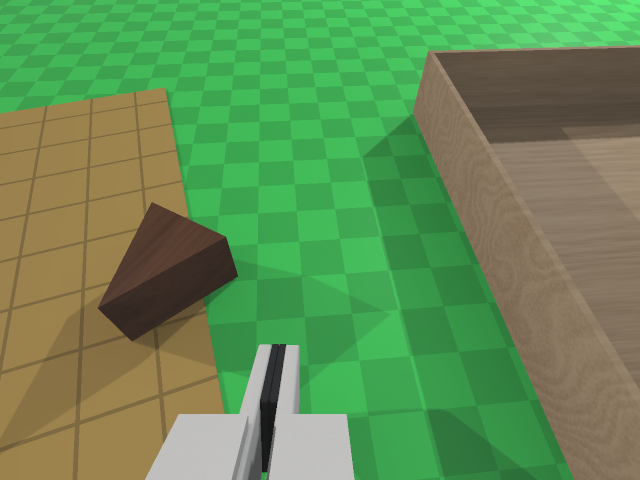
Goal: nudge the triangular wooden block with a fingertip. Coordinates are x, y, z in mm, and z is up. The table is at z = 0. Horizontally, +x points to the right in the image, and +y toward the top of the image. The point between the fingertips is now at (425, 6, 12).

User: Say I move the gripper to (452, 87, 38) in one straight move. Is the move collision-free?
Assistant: Yes.

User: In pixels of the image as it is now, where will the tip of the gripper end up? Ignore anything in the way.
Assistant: (359, 136)

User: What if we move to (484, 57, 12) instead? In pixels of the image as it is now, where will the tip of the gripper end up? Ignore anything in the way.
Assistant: (438, 241)
